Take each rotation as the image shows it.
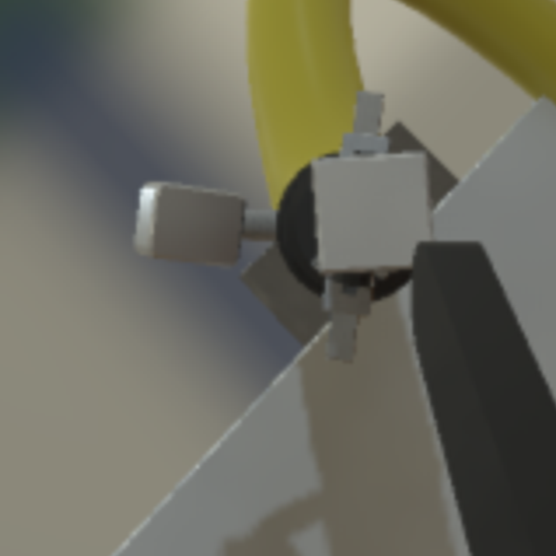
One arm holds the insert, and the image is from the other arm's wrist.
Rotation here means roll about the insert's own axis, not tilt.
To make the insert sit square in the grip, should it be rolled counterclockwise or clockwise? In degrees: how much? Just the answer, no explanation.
clockwise, 11°
